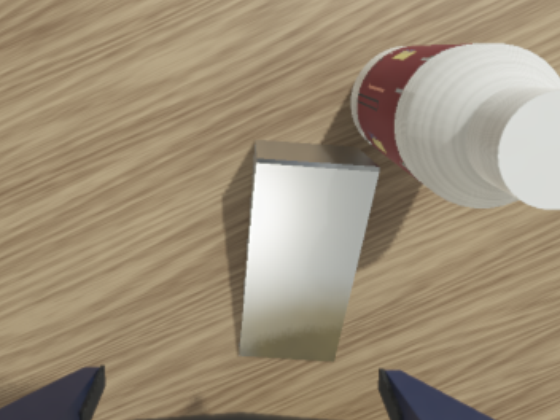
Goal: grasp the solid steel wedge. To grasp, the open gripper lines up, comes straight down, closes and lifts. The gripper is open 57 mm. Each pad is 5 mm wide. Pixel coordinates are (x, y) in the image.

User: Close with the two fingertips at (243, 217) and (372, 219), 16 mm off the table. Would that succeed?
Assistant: Yes.
